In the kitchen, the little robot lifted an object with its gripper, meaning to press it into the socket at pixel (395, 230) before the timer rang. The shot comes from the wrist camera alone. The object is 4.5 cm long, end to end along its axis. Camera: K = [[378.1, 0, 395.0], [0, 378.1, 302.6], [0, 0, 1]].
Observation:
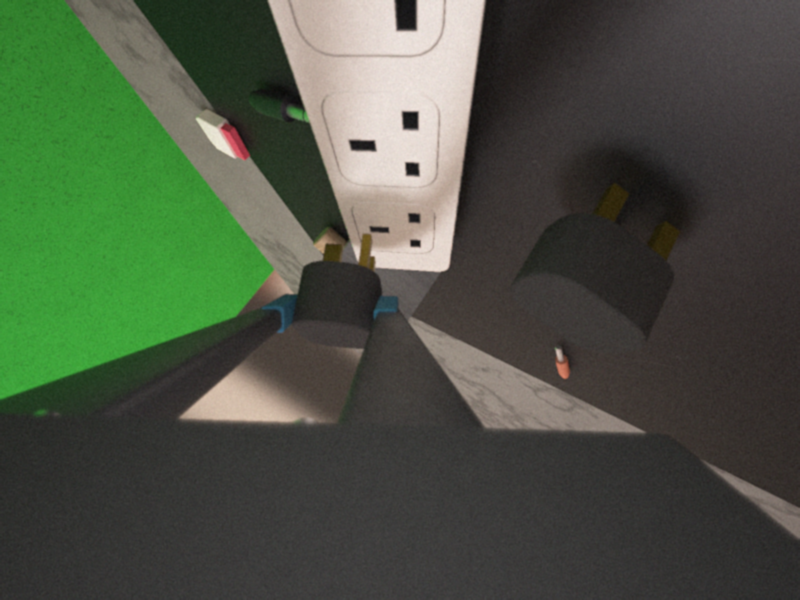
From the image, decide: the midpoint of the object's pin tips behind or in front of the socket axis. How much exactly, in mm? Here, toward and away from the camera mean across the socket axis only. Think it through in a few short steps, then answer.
Tip at [350, 246], socket at [395, 230]
Gap along the axis ≈ 9.1 mm
Pushed straight in, it lands at [352, 230]
Its miss has a component of 6.4 px away from the viewer
Scale that way ≈ 1.1 px/mm
Offset = 6.4 / 1.1 = 5.8 mm
So: 5.8 mm behind
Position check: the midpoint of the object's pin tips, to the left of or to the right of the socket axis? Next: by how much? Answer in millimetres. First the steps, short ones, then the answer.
Tip at [350, 246], socket at [395, 230]
Gap along the axis ≈ 9.1 mm
Pushed straight in, it lands at [352, 230]
Its miss has a component of 41.7 px to the left
Scale that way ≈ 2.09 px/mm
Offset = 41.7 / 2.09 = 20.0 mm
So: 20.0 mm left
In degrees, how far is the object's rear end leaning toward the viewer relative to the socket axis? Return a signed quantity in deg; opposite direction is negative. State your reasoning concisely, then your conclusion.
If it were straight, the object would be seen about 61° from end-on
It's seen about 63° from end-on
Its rear end leans 63 - 61 = 2° away from the viewer, so its tip points toward the viewer
So: -2
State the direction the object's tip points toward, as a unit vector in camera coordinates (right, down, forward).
[0.10, -0.94, 0.33]
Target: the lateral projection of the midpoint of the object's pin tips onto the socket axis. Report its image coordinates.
[392, 247]
